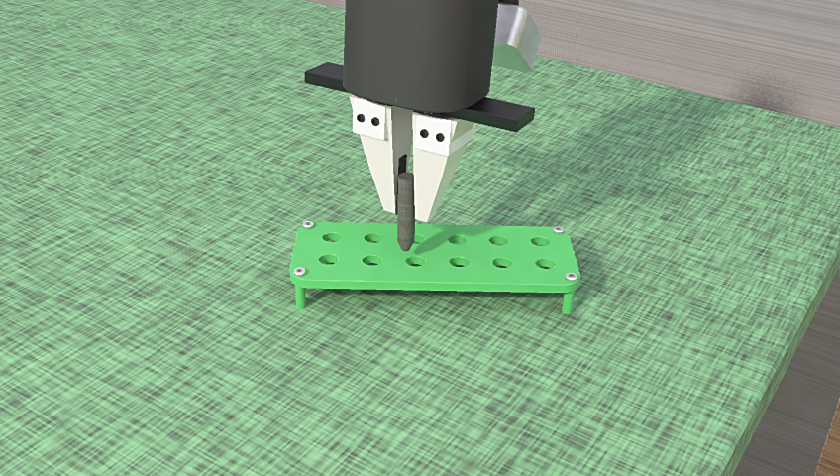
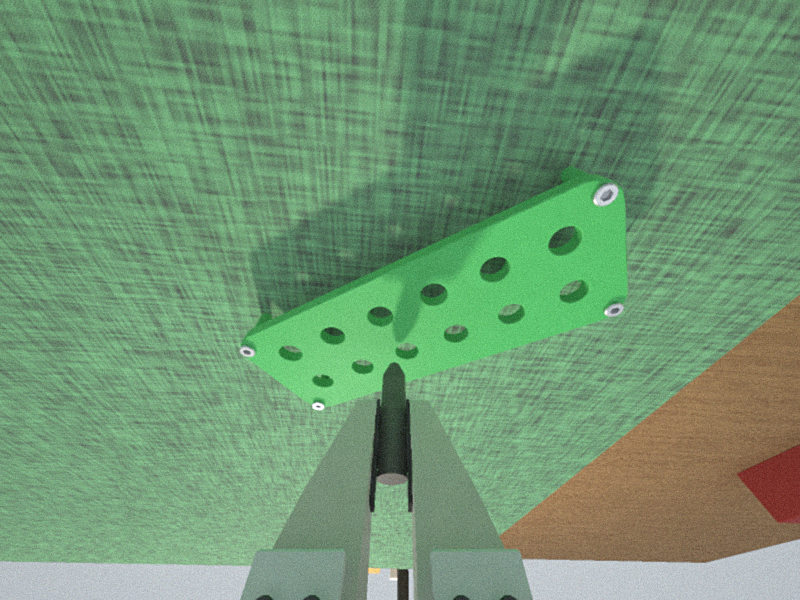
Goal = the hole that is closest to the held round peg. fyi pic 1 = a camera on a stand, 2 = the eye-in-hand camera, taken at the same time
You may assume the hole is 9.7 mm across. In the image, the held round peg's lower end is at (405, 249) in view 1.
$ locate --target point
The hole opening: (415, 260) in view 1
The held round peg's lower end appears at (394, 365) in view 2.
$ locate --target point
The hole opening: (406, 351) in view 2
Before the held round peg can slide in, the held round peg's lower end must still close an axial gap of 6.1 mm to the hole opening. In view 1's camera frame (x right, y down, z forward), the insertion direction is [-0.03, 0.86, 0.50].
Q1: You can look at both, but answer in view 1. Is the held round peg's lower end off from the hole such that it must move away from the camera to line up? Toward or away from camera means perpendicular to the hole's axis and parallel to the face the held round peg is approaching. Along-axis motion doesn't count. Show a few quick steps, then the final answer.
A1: View 1: tip at (405, 249), hole at (415, 260)
View 2: tip at (394, 365), hole at (406, 351)
Let g be the gap along the axis, d the offset away from view 1's camera, and s the offset to the right in view 1
s ≈ -5.3 mm
In view 1 it looks 5.6 mm out along the axis: 0.85 g + 0.53 d = 5.6
In view 2 it looks 5.5 mm out along the axis: 0.75 g - 0.6 d - 0.28 s = 5.5
Solving: g = 6.0 mm, d = 0.9 mm
So: No
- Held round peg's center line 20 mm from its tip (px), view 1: (406, 214)
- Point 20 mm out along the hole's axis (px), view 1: (416, 226)
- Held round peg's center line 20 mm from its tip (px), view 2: (393, 411)
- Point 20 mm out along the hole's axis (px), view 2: (408, 393)
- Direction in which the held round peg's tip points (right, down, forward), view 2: [0.00, -0.62, 0.79]
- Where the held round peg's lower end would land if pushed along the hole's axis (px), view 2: (394, 353)
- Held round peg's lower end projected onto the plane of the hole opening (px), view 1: (405, 259)
